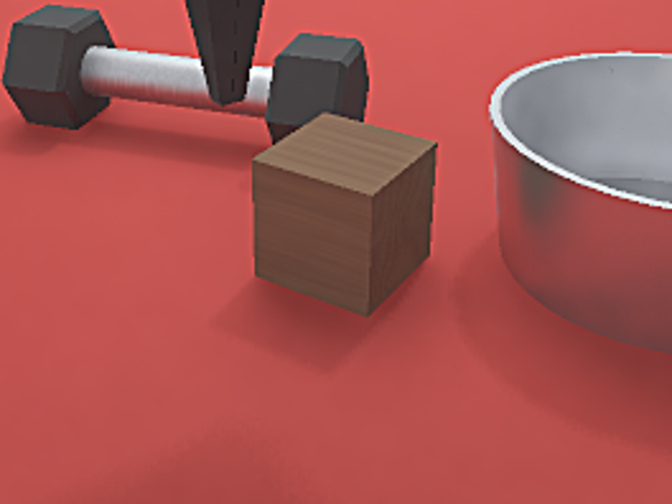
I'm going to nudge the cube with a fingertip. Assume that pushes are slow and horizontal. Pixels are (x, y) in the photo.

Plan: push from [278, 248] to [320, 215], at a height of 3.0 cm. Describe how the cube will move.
It slides along with almost no turn.

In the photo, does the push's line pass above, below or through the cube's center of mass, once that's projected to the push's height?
Through it

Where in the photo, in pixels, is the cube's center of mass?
[345, 209]

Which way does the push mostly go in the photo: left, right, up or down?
right
